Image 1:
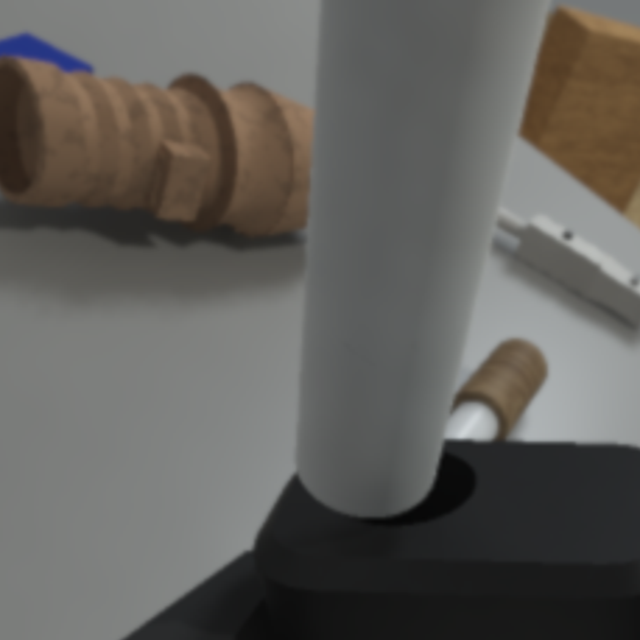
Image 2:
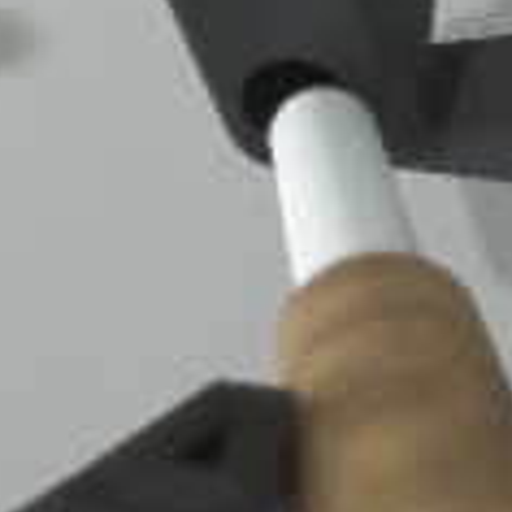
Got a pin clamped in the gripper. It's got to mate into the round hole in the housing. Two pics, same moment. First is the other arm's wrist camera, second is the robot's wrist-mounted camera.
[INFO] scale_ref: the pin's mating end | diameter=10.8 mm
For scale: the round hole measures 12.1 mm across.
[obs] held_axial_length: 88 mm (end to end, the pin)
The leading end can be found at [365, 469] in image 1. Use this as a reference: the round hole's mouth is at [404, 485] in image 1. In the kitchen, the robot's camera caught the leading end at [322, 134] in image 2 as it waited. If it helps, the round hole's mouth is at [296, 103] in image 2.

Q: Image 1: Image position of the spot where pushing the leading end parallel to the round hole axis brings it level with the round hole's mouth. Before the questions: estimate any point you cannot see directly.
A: [371, 501]
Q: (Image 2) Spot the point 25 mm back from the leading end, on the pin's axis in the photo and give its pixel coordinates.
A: [346, 221]
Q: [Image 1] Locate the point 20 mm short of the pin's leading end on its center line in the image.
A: [393, 286]
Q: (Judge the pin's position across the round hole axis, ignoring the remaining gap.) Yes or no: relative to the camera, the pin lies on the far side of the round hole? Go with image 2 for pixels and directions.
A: Yes
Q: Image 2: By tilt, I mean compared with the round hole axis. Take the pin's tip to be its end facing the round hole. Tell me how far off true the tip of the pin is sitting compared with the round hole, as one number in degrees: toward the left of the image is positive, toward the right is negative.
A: 8°
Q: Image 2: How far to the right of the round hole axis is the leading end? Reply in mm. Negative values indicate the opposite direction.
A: 3
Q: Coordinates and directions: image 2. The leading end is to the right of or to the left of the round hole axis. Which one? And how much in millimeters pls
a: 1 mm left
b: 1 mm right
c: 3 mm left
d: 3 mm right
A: d
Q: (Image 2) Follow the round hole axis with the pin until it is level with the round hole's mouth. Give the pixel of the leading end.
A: [326, 115]
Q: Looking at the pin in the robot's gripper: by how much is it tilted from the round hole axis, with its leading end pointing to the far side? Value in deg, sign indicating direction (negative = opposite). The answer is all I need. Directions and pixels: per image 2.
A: 24
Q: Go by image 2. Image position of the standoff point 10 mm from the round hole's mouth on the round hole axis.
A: [283, 165]
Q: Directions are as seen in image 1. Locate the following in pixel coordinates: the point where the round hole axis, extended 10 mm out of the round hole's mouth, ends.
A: [388, 378]
